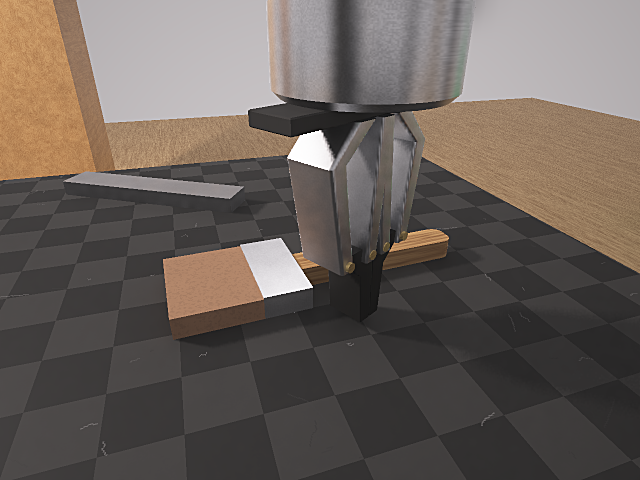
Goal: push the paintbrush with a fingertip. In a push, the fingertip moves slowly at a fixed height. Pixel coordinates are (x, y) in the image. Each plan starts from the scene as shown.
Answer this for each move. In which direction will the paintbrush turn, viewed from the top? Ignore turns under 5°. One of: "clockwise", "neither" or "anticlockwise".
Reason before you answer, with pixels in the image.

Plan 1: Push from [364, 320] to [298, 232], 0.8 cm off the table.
Center of mass: [286, 271]
Looking along the push, its line passes 2.1 cm right of the center of mass.
Pushing on the right turns it counterclockwise.
Answer: anticlockwise

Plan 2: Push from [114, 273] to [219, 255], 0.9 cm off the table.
Center of mass: [286, 271]
Looking along the push, its line passes 2.8 cm left of the center of mass.
Pushing on the left turns it clockwise.
Answer: clockwise
